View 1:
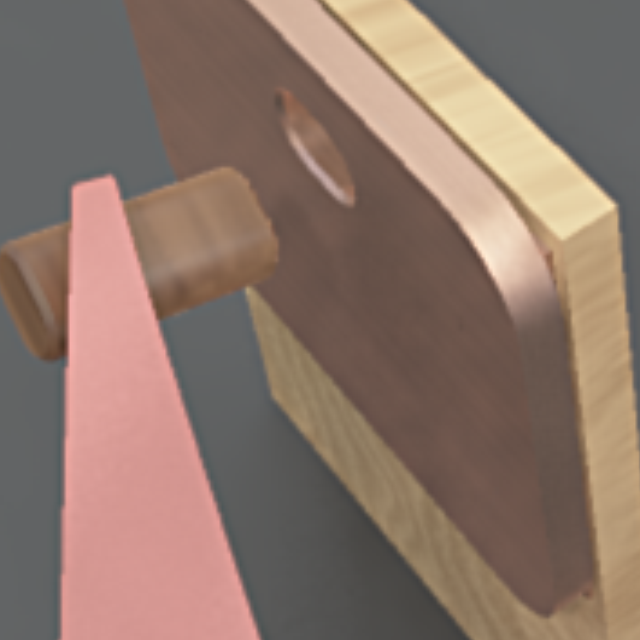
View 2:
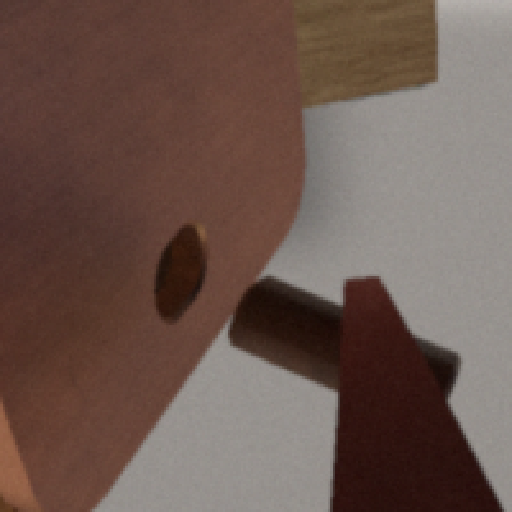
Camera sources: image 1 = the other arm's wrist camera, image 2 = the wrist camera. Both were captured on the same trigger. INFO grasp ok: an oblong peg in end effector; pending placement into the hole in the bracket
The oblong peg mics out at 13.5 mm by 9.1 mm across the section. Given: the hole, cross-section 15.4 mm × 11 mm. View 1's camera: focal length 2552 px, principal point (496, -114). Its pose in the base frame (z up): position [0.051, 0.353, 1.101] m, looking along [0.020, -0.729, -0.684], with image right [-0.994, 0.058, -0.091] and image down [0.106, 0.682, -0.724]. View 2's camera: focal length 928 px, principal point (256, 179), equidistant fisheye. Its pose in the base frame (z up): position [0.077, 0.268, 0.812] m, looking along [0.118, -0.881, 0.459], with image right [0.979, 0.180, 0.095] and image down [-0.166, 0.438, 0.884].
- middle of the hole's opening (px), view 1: (314, 146)
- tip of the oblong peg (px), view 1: (250, 221)
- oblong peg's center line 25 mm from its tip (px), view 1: (51, 294)
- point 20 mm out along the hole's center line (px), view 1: (164, 235)
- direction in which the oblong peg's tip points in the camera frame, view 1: [0.79, -0.23, 0.57]
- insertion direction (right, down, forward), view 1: [0.81, -0.46, 0.38]
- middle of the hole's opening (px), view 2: (182, 271)
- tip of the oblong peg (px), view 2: (245, 308)
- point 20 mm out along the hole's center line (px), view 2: (318, 291)
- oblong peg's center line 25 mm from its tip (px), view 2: (423, 382)
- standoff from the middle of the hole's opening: 11.6 mm
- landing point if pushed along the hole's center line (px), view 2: (167, 295)
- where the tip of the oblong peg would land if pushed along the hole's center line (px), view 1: (337, 168)
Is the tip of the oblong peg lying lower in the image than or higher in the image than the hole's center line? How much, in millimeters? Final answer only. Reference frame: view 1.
lower, 3.5 mm
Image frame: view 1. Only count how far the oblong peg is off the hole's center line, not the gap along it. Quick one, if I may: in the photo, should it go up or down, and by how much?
Up, 3.5 mm
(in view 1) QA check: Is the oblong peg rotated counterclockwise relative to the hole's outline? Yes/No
No
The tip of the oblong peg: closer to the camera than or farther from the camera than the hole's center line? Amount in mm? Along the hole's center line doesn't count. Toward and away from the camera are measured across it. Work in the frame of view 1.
closer, 3.7 mm
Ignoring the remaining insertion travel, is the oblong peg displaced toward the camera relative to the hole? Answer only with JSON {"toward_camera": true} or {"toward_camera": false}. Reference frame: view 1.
{"toward_camera": true}
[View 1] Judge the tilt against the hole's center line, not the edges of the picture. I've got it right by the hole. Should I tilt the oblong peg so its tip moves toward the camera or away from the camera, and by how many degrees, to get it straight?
Tip toward the camera, 14°
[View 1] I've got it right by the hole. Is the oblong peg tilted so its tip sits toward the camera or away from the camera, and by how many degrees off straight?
Tip away from the camera, 14°
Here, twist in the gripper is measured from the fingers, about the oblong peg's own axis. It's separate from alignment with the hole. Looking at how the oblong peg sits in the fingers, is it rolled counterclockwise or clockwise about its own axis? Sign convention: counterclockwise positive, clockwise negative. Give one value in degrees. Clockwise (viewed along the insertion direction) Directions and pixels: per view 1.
-24
